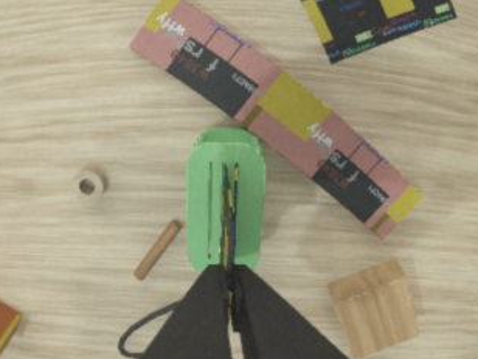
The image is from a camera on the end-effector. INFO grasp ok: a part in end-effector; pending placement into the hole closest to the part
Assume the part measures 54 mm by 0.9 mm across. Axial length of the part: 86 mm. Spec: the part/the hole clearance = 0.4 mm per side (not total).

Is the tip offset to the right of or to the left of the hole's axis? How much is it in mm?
0.3 mm right
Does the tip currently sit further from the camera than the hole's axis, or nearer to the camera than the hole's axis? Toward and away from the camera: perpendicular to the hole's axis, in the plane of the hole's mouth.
Nearer
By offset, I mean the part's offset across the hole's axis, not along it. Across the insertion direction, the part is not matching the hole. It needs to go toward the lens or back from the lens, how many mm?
Back from the lens, 1.6 mm.
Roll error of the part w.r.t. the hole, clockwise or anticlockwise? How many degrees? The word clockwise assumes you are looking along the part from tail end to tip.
1.2° clockwise
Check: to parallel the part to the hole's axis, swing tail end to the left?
Yes
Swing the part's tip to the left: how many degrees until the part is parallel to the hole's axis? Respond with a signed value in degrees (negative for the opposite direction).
-3.5
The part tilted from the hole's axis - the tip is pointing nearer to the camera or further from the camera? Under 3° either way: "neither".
neither
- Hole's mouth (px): (222, 212)
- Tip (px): (223, 211)
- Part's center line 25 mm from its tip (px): (224, 232)
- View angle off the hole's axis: 22.6°
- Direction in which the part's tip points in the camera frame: [0.04, -0.51, 0.86]
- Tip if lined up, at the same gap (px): (222, 214)
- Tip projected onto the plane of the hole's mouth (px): (223, 210)
